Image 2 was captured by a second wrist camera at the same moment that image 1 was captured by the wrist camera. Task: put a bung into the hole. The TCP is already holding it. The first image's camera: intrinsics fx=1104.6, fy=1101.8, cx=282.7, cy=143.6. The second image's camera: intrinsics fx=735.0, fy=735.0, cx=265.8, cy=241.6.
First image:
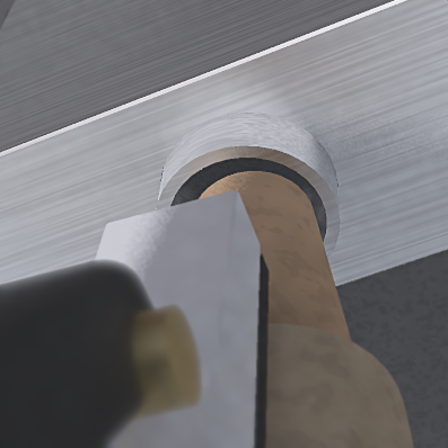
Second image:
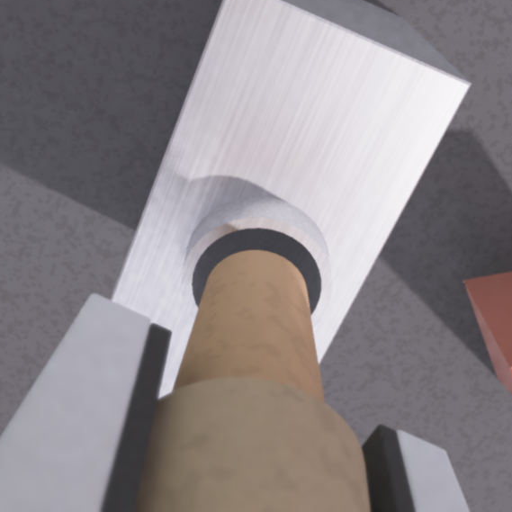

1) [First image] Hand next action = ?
Swing the bung's rear end 3.6° left, pivoting on its tip. Shift the bung 1 mm left and 1 mm away from the camera. Then guide it straight in.
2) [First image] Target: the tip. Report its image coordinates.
(253, 223)
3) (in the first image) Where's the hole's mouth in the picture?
(247, 224)
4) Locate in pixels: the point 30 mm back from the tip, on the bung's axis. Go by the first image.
(267, 428)
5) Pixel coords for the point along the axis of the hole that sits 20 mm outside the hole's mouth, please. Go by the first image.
(241, 352)
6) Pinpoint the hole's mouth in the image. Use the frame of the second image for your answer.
(256, 286)
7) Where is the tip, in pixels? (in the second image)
(256, 294)
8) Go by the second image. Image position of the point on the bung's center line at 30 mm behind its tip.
(242, 469)
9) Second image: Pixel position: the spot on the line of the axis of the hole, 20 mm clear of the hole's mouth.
(254, 379)
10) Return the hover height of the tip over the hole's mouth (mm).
1 mm
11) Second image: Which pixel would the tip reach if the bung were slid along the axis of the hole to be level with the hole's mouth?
(256, 291)
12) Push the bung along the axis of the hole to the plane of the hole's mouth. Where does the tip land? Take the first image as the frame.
(253, 220)
